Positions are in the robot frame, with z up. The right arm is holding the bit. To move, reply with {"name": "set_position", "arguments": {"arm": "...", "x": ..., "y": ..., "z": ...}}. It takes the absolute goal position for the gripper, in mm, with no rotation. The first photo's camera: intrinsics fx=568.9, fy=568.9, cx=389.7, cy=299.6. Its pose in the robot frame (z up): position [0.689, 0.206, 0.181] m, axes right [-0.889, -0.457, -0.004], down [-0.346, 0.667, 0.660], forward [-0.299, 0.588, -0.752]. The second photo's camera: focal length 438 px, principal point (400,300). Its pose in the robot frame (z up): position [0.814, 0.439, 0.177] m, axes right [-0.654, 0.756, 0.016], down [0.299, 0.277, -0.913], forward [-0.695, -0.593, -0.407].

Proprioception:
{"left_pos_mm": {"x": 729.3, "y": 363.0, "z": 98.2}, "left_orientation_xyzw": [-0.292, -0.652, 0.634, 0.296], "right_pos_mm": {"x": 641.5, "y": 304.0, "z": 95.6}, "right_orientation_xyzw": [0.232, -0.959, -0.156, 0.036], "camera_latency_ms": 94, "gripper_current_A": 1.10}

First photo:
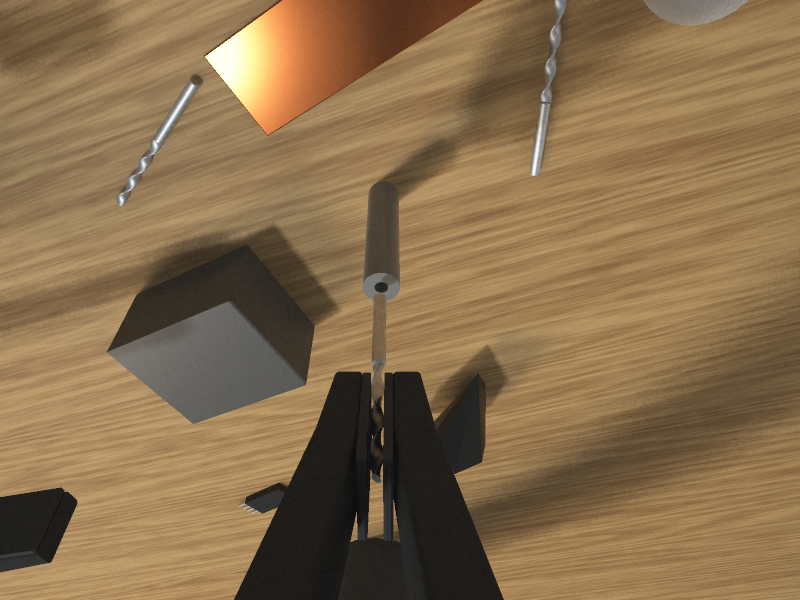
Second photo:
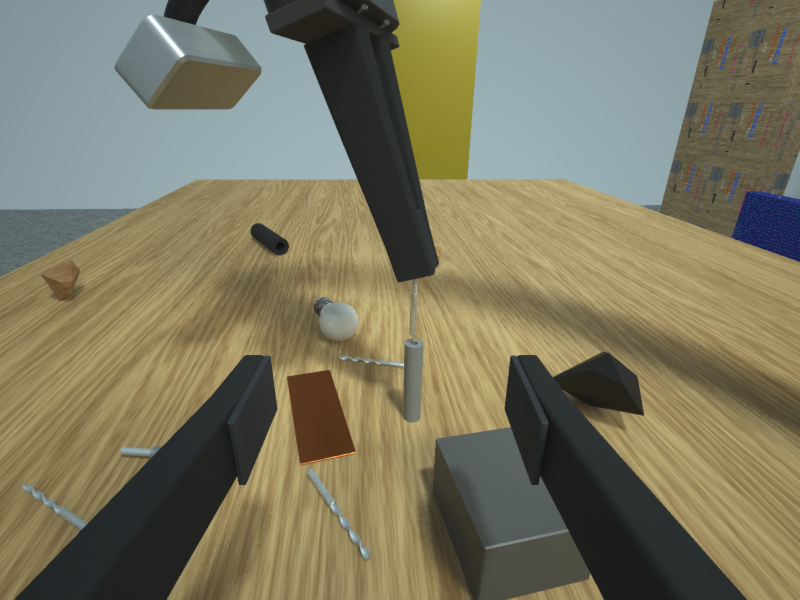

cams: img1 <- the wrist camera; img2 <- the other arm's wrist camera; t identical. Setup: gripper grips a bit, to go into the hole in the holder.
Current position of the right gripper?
{"x": 641.5, "y": 304.0, "z": 95.6}
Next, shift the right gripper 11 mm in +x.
{"name": "set_position", "arguments": {"arm": "right", "x": 652.5, "y": 304.0, "z": 95.6}}
